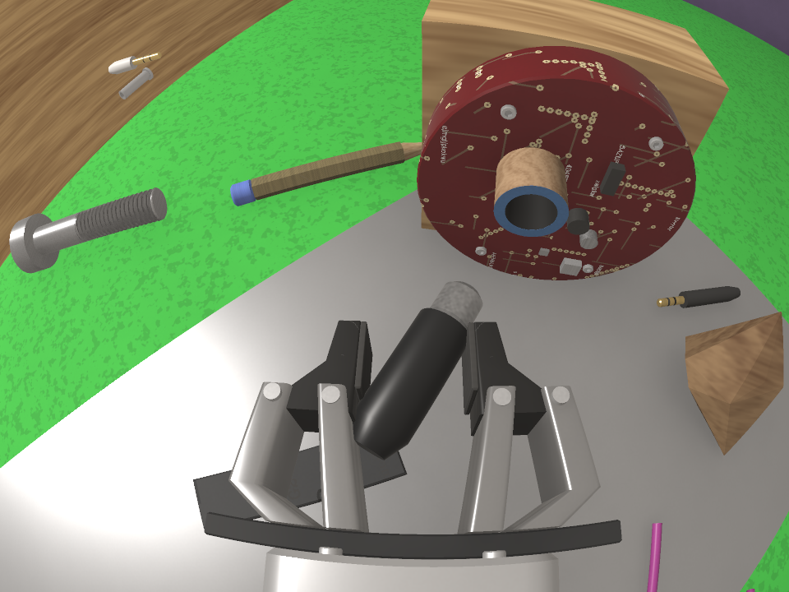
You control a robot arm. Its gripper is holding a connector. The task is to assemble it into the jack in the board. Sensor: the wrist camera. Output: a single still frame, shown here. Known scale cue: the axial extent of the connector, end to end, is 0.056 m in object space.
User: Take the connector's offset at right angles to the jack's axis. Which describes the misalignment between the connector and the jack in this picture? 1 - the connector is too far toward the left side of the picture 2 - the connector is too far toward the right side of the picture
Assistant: 1

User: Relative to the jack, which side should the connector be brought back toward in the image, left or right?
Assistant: Right

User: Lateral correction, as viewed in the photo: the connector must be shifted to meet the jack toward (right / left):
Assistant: Right

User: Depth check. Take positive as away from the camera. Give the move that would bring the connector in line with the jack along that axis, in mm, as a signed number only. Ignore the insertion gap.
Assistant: -27.4

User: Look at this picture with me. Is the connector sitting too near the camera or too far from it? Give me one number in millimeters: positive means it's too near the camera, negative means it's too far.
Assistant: -27.4 mm

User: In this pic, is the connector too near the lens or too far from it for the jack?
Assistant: Too far

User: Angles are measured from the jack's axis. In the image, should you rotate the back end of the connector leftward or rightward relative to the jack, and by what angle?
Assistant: Rightward, 20°

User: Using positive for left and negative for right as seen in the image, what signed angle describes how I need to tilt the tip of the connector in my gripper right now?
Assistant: 20°

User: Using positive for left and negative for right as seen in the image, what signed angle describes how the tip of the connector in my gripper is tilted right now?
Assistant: -20°
